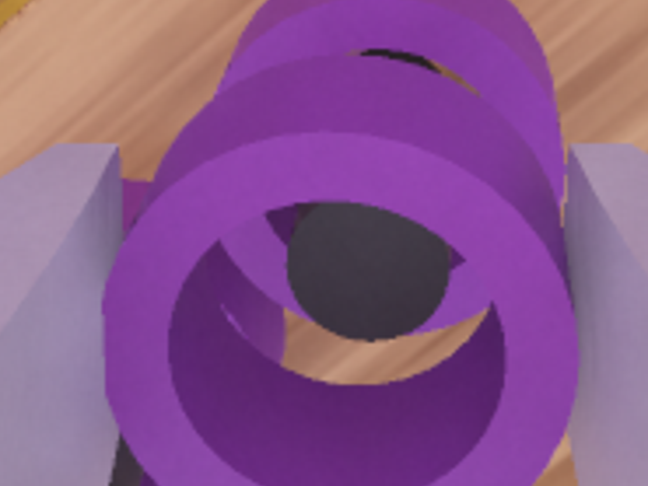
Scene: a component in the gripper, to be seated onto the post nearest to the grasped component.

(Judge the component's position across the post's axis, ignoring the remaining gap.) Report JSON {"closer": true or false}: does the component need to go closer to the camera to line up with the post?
{"closer": false}
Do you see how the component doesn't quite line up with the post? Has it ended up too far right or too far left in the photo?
It's ended up too far left.
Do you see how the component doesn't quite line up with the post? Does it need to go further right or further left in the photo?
It needs to go further right.
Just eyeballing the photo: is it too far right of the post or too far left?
It's too far left.
